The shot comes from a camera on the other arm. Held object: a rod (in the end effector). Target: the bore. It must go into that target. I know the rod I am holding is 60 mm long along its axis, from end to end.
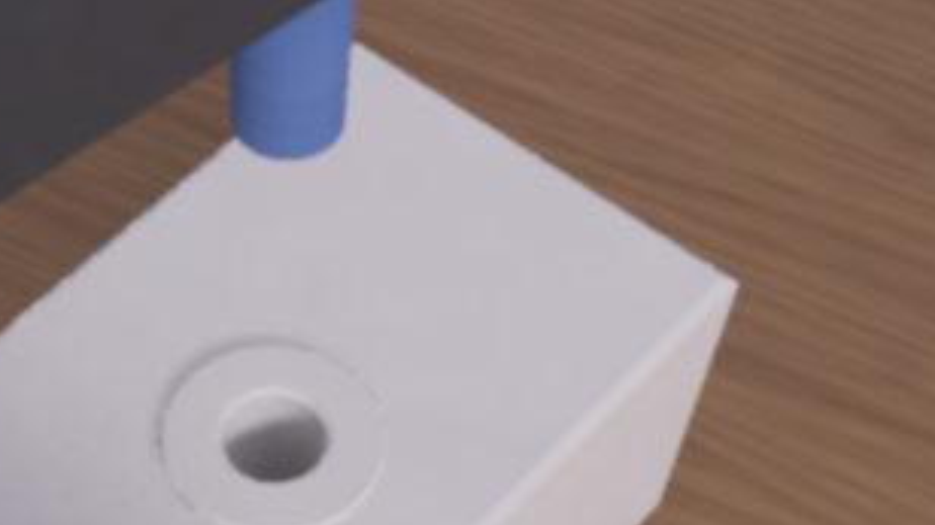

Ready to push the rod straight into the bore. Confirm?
Yes. It's lined up and straight, so push it straight in.

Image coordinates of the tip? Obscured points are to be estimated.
(287, 129)

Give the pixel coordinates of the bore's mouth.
(274, 435)

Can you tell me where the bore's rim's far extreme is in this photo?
(275, 392)

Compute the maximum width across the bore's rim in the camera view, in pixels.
106

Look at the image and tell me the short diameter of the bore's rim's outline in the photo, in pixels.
88

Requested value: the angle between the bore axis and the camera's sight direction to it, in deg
33

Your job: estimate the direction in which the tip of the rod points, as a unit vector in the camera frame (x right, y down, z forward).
[0.04, 0.53, 0.85]

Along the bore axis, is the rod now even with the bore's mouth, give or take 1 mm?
no

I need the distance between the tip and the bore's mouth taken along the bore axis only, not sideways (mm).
44.1

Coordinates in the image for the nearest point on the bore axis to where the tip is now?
(285, 129)

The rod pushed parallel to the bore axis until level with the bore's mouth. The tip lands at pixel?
(275, 434)
